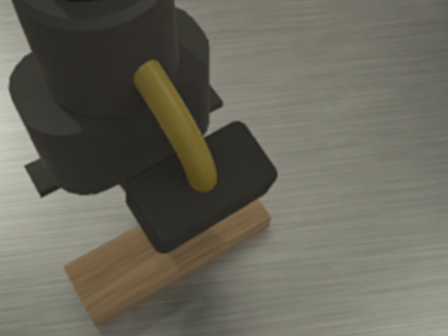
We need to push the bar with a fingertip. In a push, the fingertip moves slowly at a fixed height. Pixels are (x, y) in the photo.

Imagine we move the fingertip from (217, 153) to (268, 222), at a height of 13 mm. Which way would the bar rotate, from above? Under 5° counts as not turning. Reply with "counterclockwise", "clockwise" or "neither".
clockwise
